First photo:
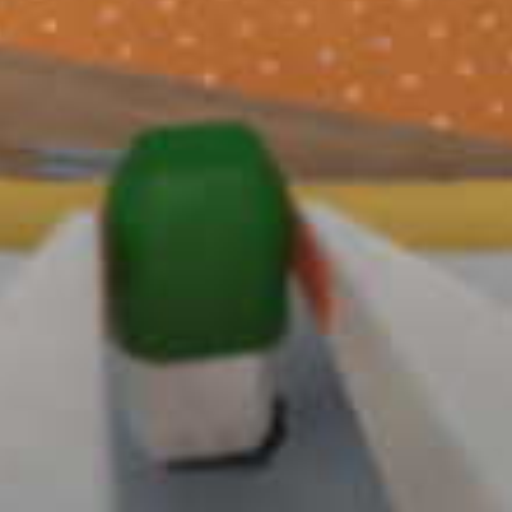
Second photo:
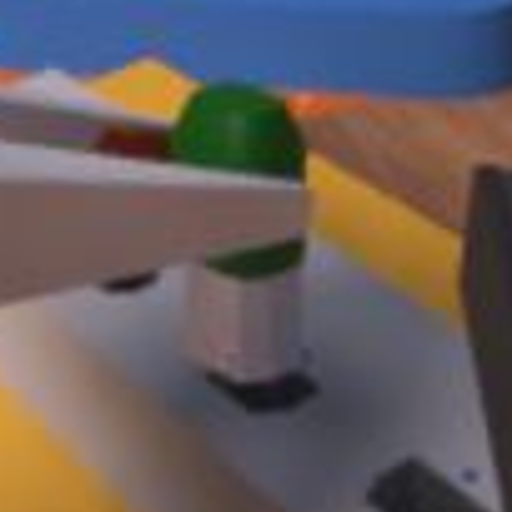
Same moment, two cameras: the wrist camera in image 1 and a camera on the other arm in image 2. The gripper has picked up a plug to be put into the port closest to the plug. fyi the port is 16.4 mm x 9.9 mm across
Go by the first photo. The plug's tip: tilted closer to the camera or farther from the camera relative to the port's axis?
closer
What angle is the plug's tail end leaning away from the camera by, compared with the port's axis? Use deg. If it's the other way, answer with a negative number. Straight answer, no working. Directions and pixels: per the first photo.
+10
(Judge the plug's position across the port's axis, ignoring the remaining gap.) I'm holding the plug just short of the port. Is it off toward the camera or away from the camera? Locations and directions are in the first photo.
It's off toward the camera.
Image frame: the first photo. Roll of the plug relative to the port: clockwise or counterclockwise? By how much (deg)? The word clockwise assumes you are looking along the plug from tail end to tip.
counterclockwise, 7°
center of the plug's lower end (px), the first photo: x=201, y=428
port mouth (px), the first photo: x=218, y=429
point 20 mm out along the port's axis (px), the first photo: x=230, y=324
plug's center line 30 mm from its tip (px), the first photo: x=198, y=217
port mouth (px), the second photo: x=260, y=378
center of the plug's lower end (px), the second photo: x=236, y=358
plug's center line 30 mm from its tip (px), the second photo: x=237, y=157
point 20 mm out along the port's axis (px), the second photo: x=244, y=259
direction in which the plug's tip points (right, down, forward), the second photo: [0.00, 0.91, 0.42]
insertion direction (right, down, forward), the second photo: [0.12, 0.83, 0.55]
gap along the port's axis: 3 mm
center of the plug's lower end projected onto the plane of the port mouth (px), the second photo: x=239, y=377
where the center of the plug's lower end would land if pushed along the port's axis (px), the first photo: x=199, y=443
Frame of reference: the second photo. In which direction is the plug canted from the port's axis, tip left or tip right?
left
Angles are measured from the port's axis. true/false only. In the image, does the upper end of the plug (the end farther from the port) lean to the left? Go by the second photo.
false
